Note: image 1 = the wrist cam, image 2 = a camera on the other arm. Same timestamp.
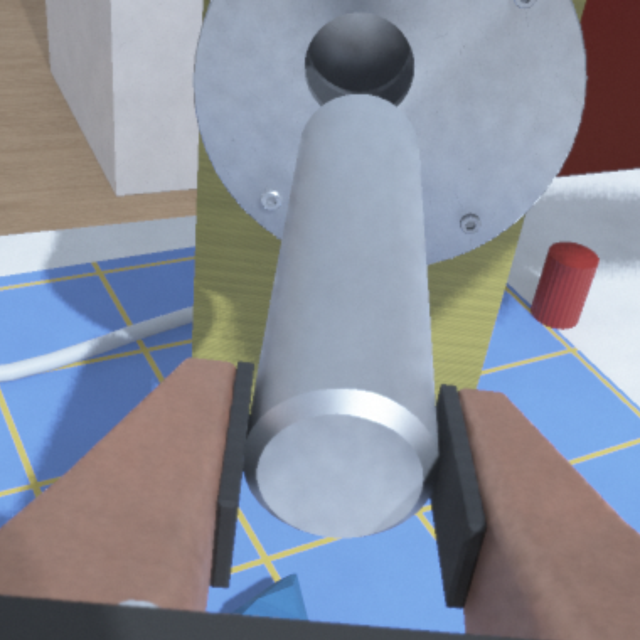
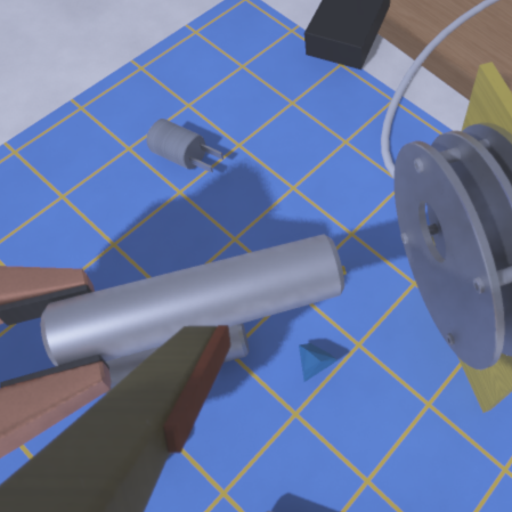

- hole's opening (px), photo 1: (359, 69)
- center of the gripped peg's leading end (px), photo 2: (336, 263)
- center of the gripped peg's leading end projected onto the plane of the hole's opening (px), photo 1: (358, 74)
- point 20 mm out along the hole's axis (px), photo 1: (360, 105)
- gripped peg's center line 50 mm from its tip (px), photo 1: (351, 276)

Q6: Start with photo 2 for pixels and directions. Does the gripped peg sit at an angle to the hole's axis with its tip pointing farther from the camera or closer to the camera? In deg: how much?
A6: farther, 1°
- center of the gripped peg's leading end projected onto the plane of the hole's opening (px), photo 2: (431, 233)
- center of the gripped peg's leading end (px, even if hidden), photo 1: (359, 149)
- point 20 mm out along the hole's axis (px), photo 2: (383, 247)

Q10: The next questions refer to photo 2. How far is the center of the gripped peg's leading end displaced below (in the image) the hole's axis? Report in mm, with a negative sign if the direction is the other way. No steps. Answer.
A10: 0.4

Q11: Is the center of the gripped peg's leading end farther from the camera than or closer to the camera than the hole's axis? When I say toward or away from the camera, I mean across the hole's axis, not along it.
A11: farther
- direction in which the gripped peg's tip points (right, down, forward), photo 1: [0.02, -0.61, 0.79]
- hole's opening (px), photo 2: (431, 231)
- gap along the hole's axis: 38.6 mm
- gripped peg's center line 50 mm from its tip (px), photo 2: (200, 299)

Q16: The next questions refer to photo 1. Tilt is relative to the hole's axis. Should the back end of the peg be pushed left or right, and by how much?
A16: Right, 2°
